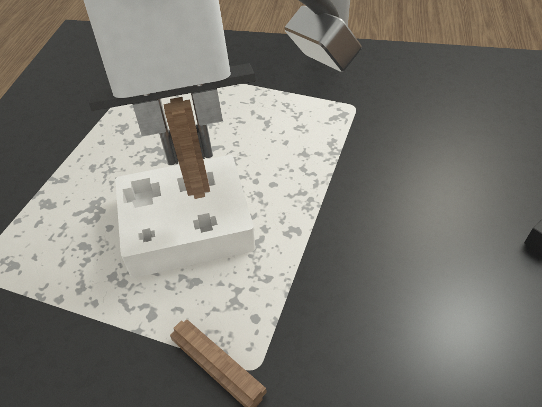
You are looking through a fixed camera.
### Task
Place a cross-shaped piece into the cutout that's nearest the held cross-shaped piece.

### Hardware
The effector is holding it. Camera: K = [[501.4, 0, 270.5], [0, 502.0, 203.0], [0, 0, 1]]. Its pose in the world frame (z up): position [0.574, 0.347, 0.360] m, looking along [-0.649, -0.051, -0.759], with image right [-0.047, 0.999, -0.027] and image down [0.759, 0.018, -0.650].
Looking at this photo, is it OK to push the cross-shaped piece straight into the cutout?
Not yet. Move the cross-shaped piece 1 mm away from the camera. Then push it straight in.
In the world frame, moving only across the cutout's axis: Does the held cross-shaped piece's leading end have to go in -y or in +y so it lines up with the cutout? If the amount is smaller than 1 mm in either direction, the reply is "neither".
neither
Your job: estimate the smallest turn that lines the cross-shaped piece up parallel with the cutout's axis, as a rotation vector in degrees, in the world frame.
[-2, 0, 0]
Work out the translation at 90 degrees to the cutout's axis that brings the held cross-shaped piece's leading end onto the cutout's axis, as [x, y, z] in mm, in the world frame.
[-1.1, -0.4, 0.0]
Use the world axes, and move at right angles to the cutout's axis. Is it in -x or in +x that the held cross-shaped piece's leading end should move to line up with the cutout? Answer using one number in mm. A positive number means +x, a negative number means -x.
-1
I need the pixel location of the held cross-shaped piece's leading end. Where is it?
(198, 189)
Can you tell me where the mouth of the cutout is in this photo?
(205, 222)
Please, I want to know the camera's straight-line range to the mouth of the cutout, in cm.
42.5 cm
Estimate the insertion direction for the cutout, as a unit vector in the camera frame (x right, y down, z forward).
[0.03, 0.65, 0.76]
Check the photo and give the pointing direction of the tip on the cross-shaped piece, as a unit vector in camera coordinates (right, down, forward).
[0.06, 0.66, 0.75]
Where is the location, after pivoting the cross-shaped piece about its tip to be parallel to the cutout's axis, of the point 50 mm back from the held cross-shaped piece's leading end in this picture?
(188, 141)
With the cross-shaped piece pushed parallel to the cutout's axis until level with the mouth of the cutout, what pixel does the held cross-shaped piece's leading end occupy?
(205, 223)
